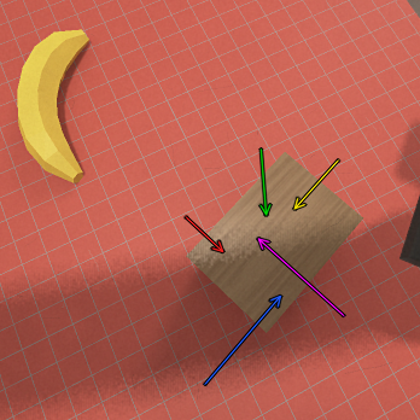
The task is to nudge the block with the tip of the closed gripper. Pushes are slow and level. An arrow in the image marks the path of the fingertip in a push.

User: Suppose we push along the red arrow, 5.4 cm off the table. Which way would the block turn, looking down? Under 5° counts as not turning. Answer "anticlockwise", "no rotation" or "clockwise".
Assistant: anticlockwise
